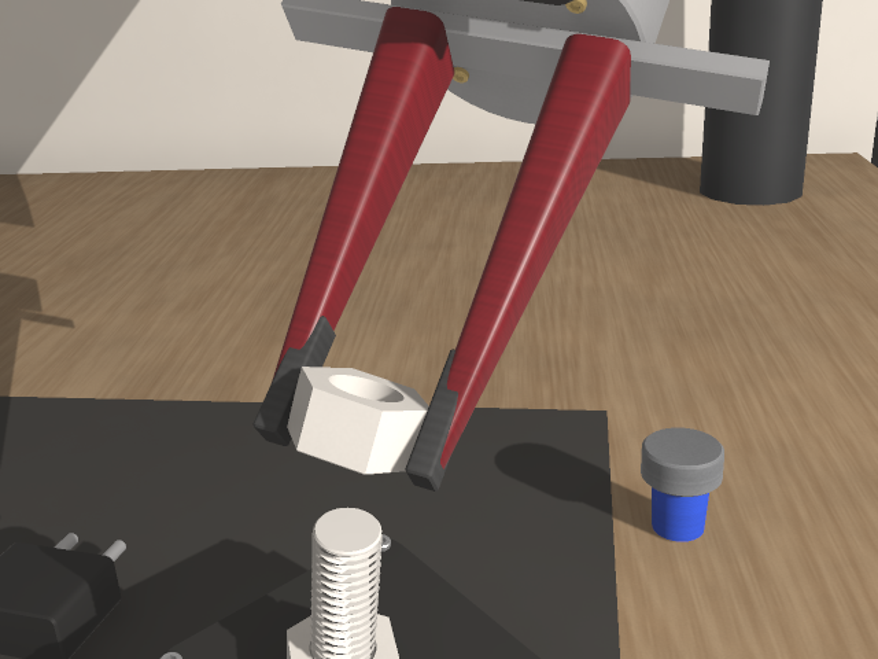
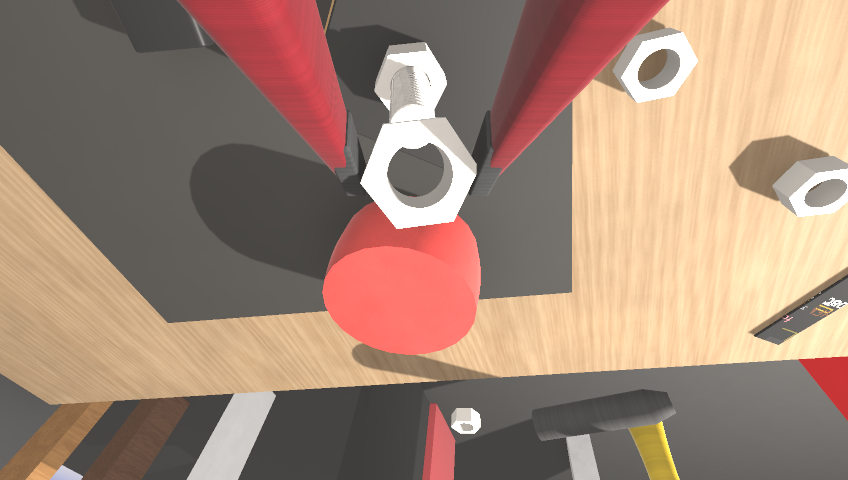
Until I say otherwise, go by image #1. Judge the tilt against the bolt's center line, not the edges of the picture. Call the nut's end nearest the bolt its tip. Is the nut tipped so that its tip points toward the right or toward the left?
Its tip points toward the left.

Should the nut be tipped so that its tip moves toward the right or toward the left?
Its tip should move toward the right.

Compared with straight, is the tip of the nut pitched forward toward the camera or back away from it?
The tip is pitched forward toward the camera.

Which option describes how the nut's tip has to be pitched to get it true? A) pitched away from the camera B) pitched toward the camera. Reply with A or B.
A

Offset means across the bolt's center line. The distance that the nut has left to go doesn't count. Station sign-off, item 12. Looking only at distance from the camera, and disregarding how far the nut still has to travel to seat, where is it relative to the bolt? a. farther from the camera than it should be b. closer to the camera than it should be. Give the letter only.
b

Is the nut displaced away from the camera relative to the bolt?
No
